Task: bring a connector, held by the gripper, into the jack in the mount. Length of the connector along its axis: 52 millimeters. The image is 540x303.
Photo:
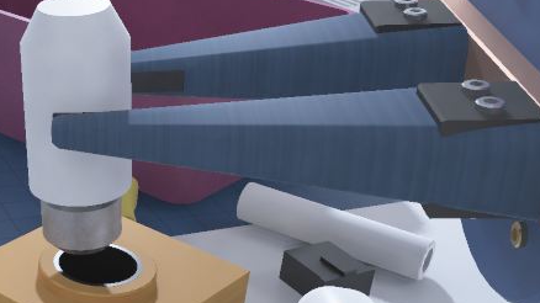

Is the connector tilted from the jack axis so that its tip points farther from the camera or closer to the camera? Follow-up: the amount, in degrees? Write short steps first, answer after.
Tip at [82, 240]
50 mm back along its center line: [73, 14]
If it were straight, that would be at [101, 12]
The difference has a component of 1.6 px closer to the camera
At about 1.53 px/mm, that's 1.6 / 1.53 = 1.0 mm
Its tail end leans asin(1.0 / 50) = 1° that way, so its tip points farther from the camera
Answer: Farther, 1°

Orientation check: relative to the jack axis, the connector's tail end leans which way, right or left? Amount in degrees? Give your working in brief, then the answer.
Tip at [82, 240]
50 mm back along its center line: [73, 14]
If it were straight, that would be at [101, 12]
The difference has a component of 26.9 px left
At about 5.24 px/mm, that's 26.9 / 5.24 = 5.1 mm
Its tail end leans asin(5.1 / 50) = 6° that way, so its tip points right
Answer: Left, 6°

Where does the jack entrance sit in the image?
[97, 263]

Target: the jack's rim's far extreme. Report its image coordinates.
[99, 244]

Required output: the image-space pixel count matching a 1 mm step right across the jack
4.6

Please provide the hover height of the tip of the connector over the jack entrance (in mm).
4.7 mm

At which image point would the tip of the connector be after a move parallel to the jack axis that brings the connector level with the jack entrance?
[80, 259]

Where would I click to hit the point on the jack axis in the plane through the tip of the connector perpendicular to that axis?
[99, 244]
